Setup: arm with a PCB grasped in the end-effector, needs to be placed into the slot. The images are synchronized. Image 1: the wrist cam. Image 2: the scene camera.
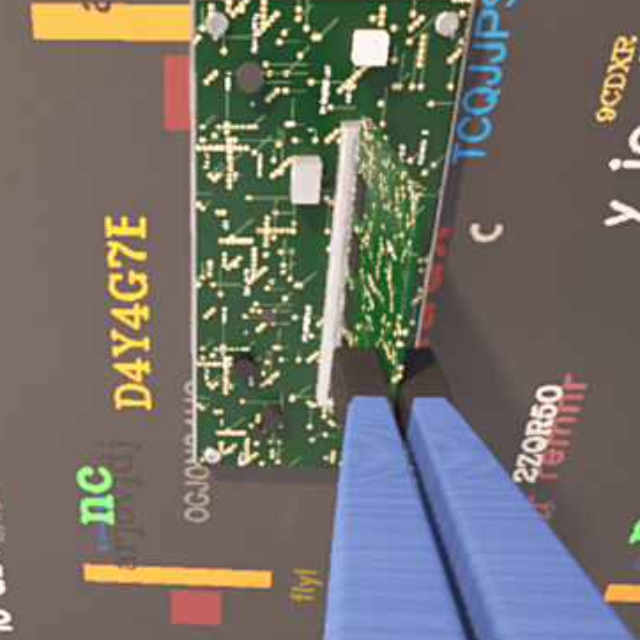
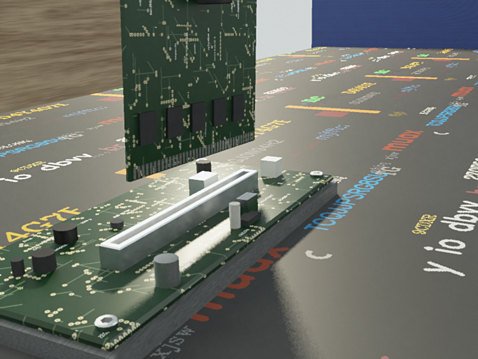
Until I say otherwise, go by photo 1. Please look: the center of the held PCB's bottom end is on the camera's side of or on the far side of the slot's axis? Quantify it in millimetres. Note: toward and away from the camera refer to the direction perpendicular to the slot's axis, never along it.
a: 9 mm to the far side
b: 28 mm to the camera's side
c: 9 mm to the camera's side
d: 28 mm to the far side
c

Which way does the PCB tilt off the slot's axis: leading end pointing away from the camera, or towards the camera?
Away

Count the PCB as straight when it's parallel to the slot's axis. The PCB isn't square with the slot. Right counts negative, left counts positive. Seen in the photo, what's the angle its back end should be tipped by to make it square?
2°

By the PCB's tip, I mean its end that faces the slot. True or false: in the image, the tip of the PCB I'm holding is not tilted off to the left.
False
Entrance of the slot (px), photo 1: x=344, y=281
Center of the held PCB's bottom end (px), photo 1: x=347, y=270
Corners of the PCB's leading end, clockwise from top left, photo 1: x=358, y=121, x=365, y=121, x=338, y=396, x=332, y=395
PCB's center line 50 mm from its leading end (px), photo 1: x=380, y=362
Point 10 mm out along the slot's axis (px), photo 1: x=348, y=298
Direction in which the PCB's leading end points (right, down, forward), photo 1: [0.04, -0.48, 0.87]
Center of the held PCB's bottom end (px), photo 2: x=200, y=157
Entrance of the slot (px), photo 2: x=191, y=201
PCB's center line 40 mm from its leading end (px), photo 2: x=200, y=37
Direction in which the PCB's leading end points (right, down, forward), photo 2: [-0.01, 0.97, 0.24]
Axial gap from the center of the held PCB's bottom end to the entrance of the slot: 13 mm
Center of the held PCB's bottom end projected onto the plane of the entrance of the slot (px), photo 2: x=202, y=192
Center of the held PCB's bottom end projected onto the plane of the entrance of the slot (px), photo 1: x=342, y=251

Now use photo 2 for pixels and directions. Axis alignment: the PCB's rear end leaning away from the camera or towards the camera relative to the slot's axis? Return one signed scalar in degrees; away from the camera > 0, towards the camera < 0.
3

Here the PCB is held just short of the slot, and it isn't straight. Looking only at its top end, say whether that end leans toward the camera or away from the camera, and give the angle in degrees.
Away from the camera, 3°

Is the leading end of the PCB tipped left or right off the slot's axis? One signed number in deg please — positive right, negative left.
-2

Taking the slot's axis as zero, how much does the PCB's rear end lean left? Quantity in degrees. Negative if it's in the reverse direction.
-2
